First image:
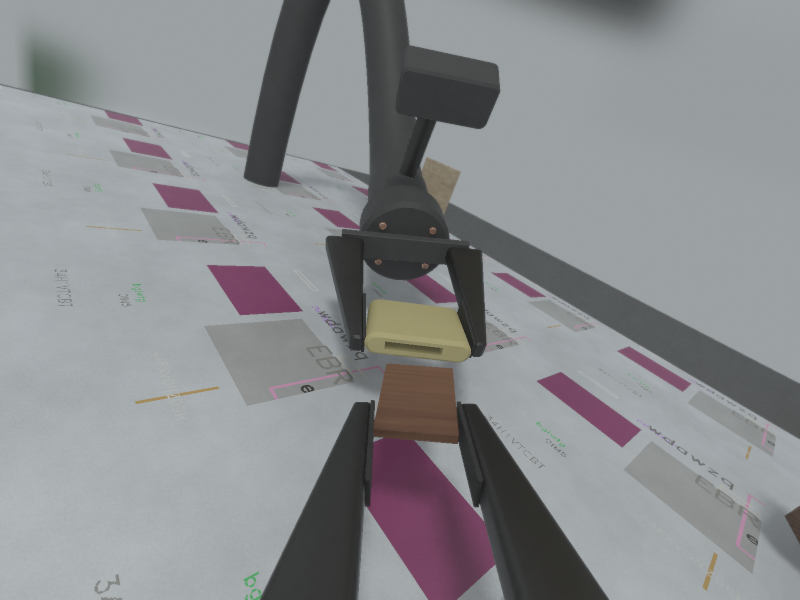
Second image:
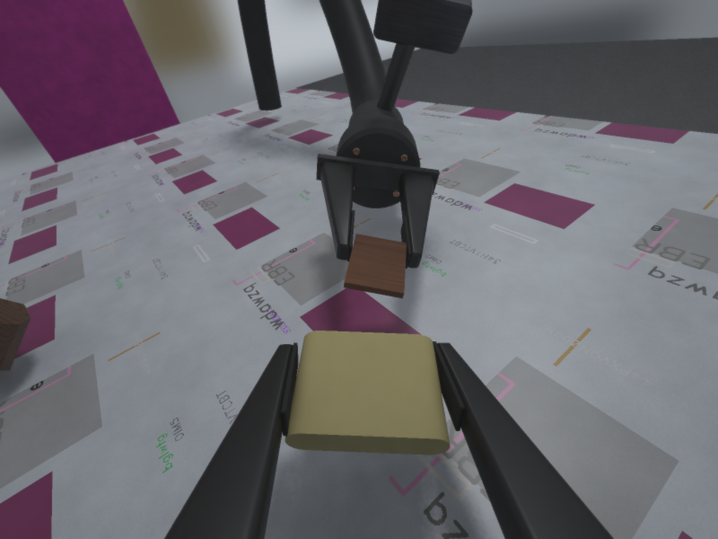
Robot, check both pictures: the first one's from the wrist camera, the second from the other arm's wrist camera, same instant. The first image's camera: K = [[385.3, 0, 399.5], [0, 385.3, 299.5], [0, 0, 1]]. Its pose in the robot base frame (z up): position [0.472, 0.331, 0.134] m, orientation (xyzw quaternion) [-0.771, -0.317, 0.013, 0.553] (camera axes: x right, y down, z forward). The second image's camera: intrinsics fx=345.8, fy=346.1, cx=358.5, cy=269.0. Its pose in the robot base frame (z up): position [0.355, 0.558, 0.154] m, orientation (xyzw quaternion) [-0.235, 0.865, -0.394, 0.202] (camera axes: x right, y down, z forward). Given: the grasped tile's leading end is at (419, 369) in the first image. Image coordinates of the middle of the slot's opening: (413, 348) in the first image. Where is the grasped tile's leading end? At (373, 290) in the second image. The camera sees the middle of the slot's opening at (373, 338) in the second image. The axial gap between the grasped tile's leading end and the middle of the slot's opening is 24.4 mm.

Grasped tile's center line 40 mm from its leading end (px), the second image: (380, 241)
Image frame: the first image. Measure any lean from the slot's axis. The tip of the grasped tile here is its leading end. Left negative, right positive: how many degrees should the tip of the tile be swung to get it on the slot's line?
-6°
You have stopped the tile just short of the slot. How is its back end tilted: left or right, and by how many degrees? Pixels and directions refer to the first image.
Left, 6°
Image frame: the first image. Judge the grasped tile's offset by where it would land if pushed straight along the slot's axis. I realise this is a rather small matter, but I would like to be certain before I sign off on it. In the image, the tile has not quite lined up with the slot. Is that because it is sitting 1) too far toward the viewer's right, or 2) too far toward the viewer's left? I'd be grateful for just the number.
1
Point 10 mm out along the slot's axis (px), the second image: (373, 320)
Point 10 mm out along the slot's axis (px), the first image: (414, 359)
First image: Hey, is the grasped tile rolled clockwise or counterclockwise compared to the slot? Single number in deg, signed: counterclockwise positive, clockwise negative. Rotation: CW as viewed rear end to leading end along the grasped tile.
6
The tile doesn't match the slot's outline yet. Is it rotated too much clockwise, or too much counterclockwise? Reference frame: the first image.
It's rotated too much counterclockwise.
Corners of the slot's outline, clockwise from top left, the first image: (385, 341), (443, 348), (441, 355), (384, 348)
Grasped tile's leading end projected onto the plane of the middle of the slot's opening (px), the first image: (415, 341)
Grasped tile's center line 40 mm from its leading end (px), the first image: (415, 435)
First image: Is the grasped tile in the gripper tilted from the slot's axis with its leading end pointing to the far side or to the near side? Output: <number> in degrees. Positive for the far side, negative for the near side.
1
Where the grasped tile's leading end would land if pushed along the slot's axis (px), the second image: (373, 332)
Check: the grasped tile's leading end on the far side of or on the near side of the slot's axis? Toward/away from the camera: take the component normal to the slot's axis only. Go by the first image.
Near side
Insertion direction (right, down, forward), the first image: [-0.02, -0.39, 0.92]
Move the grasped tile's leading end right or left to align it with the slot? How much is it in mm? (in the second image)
0 mm
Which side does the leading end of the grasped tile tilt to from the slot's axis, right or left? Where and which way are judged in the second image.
Left
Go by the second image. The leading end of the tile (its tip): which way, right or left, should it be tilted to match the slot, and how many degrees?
Right, 6°
